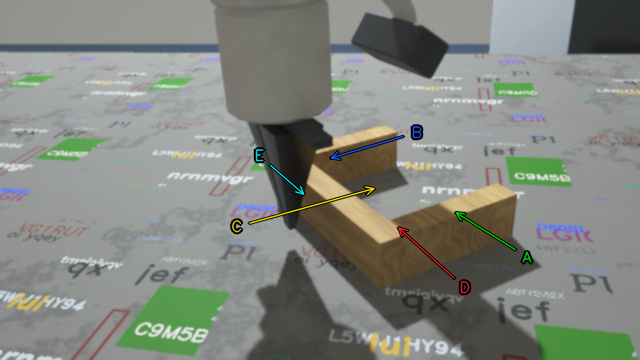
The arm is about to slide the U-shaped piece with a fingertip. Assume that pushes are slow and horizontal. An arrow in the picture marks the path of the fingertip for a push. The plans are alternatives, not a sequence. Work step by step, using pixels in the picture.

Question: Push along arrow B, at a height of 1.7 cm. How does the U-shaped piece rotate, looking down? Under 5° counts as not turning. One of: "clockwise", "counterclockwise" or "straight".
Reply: Center of mass: (365, 197)
Path: (403, 136) to (331, 157)
Looking along the push, its line passes 6.5 cm right of the center of mass.
Pushing on the right turns it counterclockwise.
Answer: counterclockwise

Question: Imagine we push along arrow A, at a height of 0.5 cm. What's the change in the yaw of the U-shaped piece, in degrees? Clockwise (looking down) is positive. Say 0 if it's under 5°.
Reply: Center of mass: (365, 197)
Path: (515, 249) to (456, 212)
Looking along the push, its line passes 4.9 cm right of the center of mass.
Pushing on the right turns it counterclockwise.
Answer: -15
